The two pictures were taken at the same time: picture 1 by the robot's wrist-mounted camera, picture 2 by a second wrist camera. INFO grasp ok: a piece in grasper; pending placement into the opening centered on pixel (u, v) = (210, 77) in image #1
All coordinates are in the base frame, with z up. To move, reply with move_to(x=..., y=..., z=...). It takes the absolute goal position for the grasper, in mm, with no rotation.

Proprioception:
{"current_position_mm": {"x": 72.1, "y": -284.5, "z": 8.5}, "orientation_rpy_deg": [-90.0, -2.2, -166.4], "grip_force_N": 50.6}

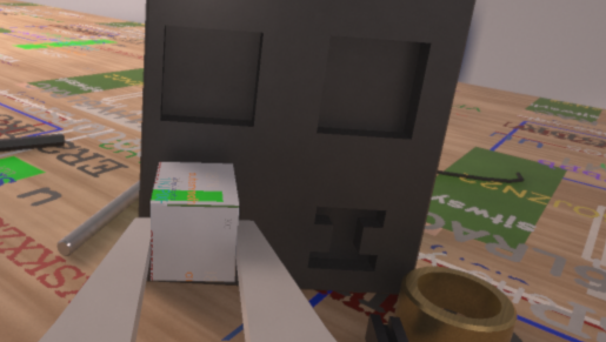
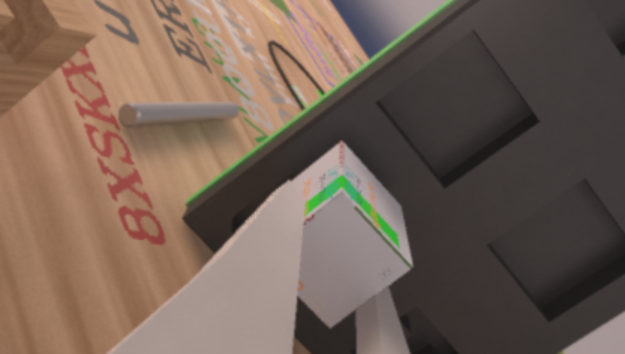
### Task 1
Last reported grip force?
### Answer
50.6 N
